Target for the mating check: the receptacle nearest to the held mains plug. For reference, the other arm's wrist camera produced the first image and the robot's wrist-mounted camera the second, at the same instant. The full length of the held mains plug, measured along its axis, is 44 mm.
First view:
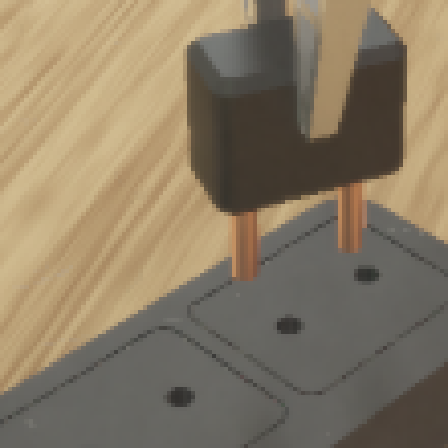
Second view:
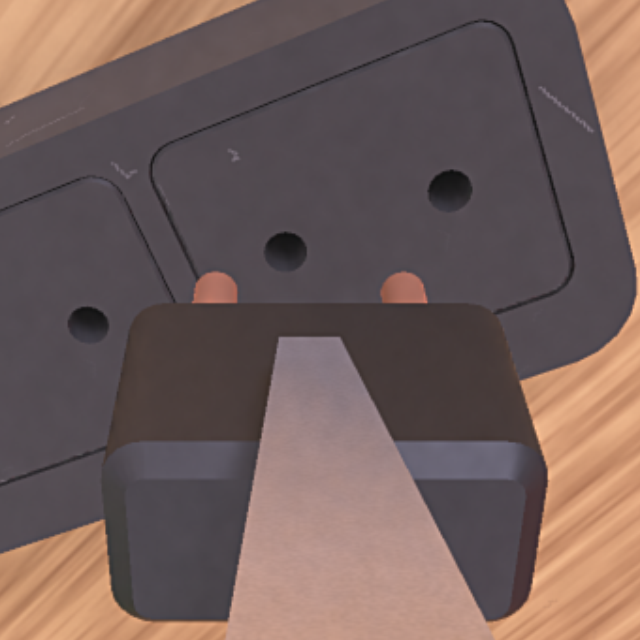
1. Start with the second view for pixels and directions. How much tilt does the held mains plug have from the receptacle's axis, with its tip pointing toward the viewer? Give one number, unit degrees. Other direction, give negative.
0

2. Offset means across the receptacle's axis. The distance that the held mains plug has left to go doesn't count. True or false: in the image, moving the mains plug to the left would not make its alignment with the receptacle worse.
False

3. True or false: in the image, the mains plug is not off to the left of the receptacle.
False

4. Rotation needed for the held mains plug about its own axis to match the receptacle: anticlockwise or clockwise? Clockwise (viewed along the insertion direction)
Anticlockwise

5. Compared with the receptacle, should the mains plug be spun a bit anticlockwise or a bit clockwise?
anticlockwise

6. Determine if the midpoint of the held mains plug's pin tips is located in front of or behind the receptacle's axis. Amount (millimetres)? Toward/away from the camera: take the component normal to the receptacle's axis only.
1 mm behind

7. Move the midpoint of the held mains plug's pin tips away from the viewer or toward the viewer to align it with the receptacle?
Toward
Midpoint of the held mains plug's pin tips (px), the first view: (298, 260)
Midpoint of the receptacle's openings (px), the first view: (328, 299)
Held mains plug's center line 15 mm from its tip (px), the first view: (298, 189)
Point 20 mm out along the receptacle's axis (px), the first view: (329, 208)
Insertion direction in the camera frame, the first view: [-0.07, 0.83, 0.55]
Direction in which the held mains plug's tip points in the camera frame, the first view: [-0.07, 0.83, 0.55]
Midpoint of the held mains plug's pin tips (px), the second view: (309, 289)
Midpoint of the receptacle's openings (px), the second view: (366, 222)
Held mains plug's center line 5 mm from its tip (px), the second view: (310, 311)
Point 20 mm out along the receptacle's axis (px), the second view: (379, 304)
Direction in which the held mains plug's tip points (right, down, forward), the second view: [0.00, -0.58, 0.81]
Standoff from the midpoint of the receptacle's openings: 12 mm
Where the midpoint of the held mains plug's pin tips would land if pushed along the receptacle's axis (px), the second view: (306, 239)
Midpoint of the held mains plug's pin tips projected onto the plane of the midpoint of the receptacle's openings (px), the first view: (298, 316)
